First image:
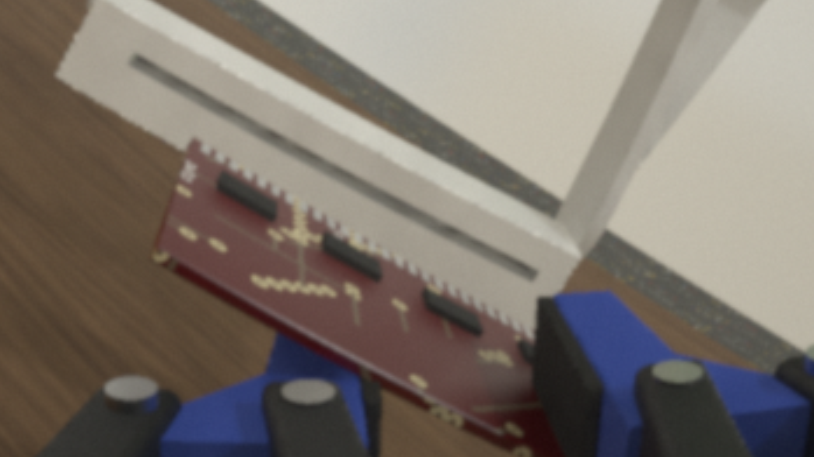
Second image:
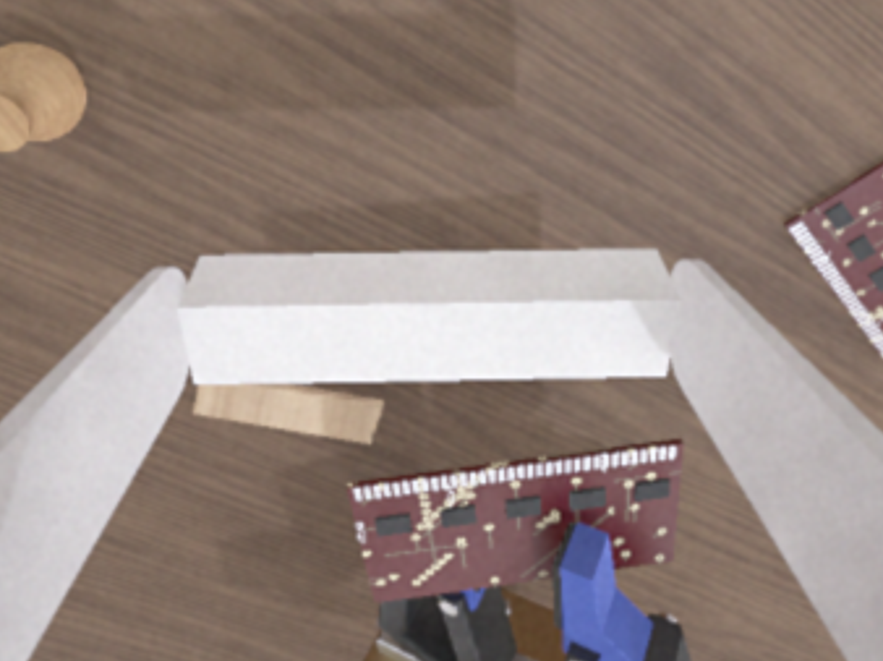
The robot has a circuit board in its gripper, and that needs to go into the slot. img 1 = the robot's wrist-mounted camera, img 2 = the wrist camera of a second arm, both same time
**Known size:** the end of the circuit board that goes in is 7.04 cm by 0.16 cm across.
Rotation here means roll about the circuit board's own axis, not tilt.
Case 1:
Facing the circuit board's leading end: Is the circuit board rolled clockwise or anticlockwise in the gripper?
anticlockwise

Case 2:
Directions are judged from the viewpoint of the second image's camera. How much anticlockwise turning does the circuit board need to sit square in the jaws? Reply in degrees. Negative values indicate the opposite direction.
-32

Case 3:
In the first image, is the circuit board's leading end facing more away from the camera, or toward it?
away

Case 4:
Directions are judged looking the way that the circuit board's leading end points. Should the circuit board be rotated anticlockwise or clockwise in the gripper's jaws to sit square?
anticlockwise

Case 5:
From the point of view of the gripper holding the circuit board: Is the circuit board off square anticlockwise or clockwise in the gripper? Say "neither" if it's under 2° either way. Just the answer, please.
clockwise
